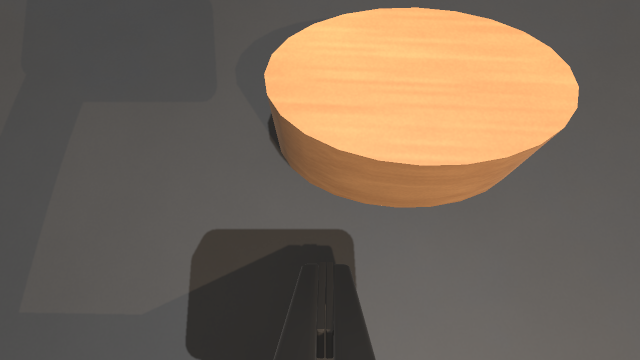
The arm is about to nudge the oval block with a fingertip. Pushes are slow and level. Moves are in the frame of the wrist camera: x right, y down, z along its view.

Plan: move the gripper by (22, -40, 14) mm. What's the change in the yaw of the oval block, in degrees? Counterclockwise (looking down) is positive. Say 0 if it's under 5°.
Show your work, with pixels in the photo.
The push goes from (325, 274) to (398, 134).
In the photo, it goes mostly up.
The center of mass is at (406, 114). Projected to the push's height, it's at (400, 130).
The push's line passes through the center of mass.
Pushing up, through the center of mass, slides it with almost no turn.
Answer: 0
